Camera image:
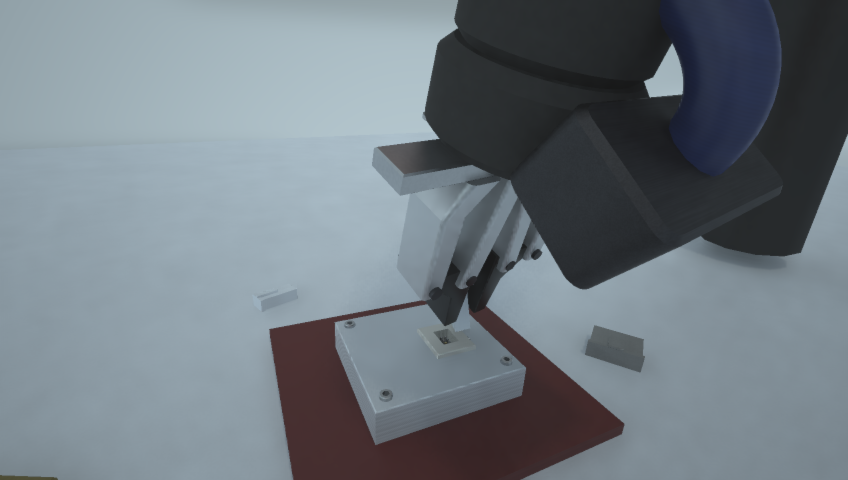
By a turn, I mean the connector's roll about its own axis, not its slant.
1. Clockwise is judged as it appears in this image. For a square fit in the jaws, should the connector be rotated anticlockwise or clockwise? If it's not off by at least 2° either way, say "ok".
Anticlockwise
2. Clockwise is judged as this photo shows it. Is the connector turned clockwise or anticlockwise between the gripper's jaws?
Clockwise
